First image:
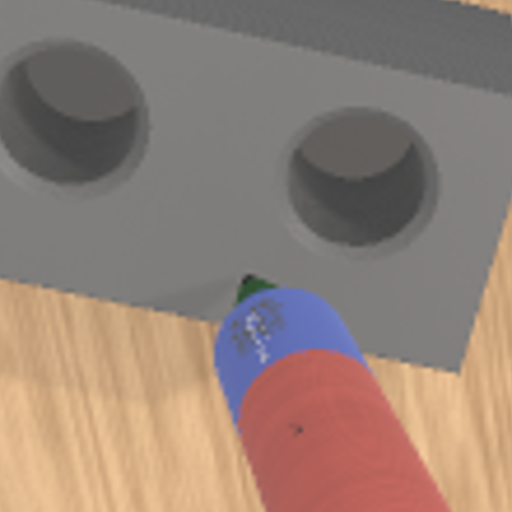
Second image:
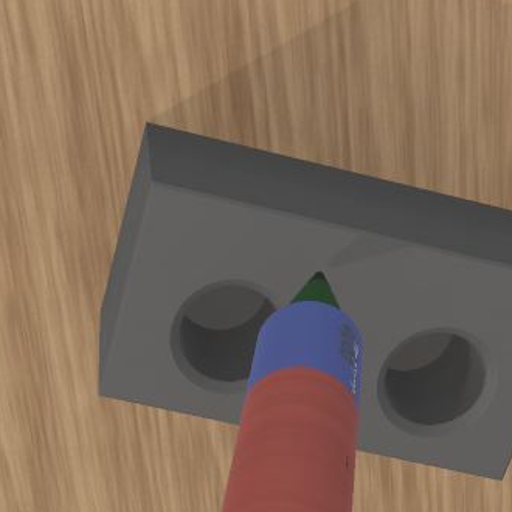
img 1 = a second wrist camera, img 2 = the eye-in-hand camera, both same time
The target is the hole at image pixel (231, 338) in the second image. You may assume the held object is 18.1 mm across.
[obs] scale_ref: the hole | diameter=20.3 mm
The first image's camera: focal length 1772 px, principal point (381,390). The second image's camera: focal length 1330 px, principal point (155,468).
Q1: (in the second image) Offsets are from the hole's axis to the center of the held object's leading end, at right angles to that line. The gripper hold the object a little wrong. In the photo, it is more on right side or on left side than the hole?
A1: Right side
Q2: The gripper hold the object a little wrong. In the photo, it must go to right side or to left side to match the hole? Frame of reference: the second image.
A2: Left side
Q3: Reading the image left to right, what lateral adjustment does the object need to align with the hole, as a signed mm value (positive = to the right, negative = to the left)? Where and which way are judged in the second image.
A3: -19 mm
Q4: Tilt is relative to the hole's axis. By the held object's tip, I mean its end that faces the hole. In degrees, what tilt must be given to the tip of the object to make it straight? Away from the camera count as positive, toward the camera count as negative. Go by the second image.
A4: +1.7°
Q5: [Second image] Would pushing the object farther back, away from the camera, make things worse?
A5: No
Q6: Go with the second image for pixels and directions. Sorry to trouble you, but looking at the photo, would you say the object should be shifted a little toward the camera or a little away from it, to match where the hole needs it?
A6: away
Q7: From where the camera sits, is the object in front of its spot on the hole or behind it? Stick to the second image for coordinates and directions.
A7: in front
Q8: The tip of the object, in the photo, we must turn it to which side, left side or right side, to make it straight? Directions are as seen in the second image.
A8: left
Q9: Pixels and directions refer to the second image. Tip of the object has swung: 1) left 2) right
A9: 2
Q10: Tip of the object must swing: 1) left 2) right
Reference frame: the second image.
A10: 1
